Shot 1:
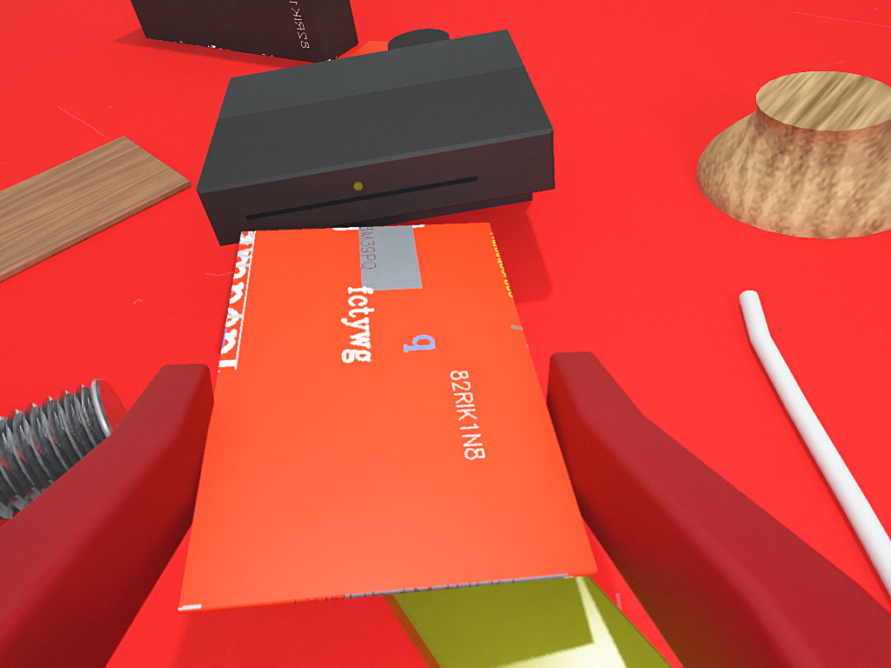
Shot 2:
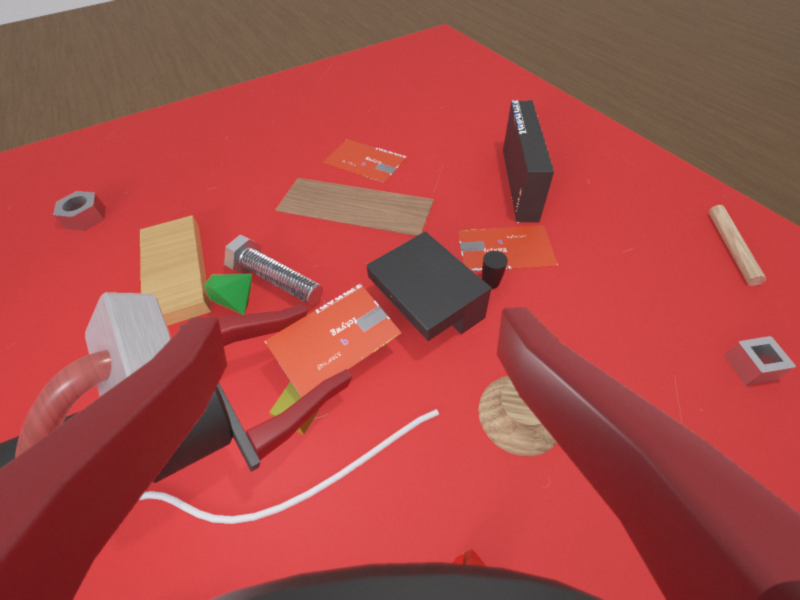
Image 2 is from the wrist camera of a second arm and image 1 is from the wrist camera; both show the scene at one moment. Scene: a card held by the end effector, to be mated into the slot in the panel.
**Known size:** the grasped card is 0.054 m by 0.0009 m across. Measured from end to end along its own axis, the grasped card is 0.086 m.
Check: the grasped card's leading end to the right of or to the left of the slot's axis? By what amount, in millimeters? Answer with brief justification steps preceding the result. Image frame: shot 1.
Leading end at [367, 228], slot at [361, 198]
Gap along the axis ≈ 11.8 mm
Pushed straight in, it lands at [366, 199]
Its miss has a component of 5.5 px to the right
Scale that way ≈ 4.35 px/mm
Offset = 5.5 / 4.35 = 1.3 mm
Final answer: Right, 1.3 mm
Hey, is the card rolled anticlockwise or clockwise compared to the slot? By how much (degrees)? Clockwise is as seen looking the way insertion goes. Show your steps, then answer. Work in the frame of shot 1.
Across its leading end, its midline runs from [248, 232] to [482, 223]
Matched to the slot, that would run from [253, 249] to [482, 207]
So it's rolled about 10° clockwise
Final answer: Clockwise, 10°
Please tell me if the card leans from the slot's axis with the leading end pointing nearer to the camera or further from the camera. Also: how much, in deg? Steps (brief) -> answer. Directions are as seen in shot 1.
If it were straight, the card would be seen about 34° from end-on
It's seen about 33° from end-on
Its rear end leans 34 - 33 = 1° nearer to the camera, so its leading end points further from the camera
Final answer: Further, 1°
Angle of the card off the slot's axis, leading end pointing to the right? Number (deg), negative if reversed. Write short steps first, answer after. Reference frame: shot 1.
Leading end at [367, 228]
50 mm back along its center line: [380, 392]
If it were straight, that would be at [373, 395]
The difference has a component of 6.8 px to the right
At about 6.01 px/mm, that's 6.8 / 6.01 = 1.1 mm
Its rear end leans asin(1.1 / 50) = 1° that way, so its leading end points to the left
Final answer: -1
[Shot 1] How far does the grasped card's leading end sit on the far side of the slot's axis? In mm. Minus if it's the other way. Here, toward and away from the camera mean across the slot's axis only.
0.4
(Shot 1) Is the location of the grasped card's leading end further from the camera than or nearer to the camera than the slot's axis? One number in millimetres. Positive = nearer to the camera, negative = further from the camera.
-0.4
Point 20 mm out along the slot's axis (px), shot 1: [362, 248]
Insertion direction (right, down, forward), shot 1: [-0.10, -0.66, 0.74]
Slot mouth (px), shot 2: [391, 298]
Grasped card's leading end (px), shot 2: [380, 307]
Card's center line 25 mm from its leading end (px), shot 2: [354, 324]
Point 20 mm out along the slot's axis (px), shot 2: [371, 311]
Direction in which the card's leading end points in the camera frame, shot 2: [0.79, -0.50, 0.36]
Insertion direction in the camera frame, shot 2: [0.80, -0.49, 0.34]
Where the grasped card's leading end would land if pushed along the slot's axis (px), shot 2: [392, 300]
